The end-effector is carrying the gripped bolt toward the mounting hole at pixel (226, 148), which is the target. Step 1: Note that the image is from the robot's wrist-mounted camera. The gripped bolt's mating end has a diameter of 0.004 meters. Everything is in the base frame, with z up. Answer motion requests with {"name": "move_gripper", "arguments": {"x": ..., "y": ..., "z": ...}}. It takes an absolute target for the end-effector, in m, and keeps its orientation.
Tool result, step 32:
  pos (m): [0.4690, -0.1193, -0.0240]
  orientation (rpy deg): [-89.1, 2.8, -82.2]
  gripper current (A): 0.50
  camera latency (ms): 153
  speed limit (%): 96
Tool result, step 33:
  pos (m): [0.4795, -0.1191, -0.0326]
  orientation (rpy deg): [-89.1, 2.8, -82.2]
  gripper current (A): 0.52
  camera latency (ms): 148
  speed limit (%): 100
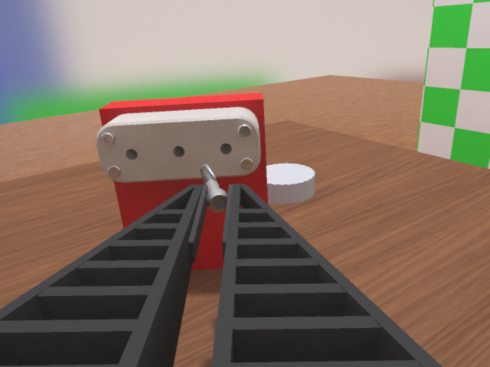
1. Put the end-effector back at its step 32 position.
{"name": "move_gripper", "arguments": {"x": 0.4690, "y": -0.1193, "z": -0.0240}}
